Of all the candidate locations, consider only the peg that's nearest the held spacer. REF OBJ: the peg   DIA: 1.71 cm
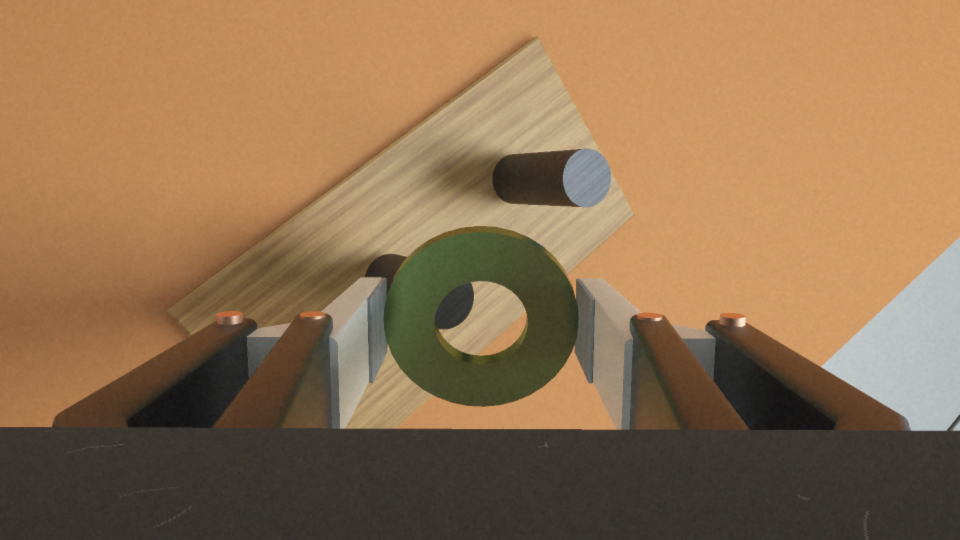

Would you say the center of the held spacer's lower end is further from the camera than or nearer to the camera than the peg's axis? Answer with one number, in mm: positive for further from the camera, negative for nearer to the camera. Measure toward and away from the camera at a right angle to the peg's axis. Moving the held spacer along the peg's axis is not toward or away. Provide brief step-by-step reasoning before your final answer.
Leading end at x=481, y=315, peg at x=445, y=298
Gap along the axis ≈ 12.8 mm
Pushed straight on, it lands at x=459, y=308
Its miss has a component of 16.4 px further from the camera
Scale that way ≈ 3.3 px/mm
Offset = 16.4 / 3.3 = 5.0 mm
=> 5.0

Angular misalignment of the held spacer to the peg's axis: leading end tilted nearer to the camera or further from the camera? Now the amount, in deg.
further, 20 degrees

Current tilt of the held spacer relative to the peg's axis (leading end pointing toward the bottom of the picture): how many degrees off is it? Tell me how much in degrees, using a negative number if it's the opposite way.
-25

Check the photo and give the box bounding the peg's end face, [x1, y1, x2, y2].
[416, 266, 474, 329]

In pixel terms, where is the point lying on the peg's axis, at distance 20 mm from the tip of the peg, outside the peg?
x=479, y=309

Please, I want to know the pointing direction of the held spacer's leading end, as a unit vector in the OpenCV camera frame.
[0.00, -0.39, 0.92]

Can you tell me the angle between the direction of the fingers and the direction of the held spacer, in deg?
13 degrees

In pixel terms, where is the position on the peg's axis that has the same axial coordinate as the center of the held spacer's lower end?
x=466, y=305

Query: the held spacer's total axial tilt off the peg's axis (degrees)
31 degrees
